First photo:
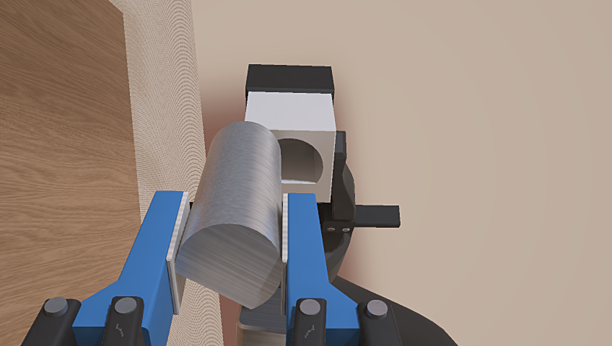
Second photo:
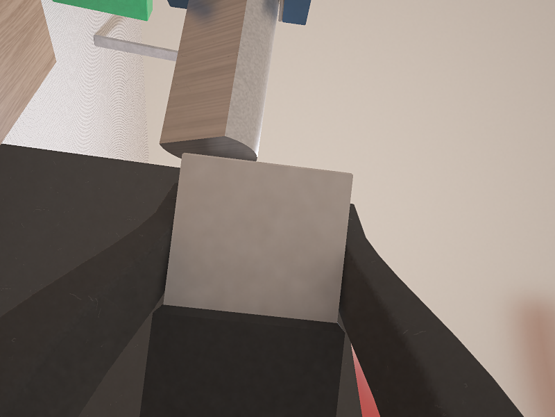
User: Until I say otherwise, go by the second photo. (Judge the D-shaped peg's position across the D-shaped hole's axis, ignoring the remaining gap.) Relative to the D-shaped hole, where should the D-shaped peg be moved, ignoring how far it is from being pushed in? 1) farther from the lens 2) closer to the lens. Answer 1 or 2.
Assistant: 2
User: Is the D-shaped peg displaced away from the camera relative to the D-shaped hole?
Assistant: Yes
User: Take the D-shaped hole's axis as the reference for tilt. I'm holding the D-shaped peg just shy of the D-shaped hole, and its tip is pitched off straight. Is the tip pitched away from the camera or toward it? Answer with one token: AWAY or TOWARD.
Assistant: TOWARD
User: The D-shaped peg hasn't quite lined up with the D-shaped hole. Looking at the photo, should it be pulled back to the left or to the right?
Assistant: It should be pulled back to the right.
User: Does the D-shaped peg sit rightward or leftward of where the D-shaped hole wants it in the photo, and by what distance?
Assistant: Leftward, 16.3 mm
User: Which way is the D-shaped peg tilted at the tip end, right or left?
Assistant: Left
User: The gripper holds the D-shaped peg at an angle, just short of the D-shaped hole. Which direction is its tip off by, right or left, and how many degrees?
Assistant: Left, 2 degrees
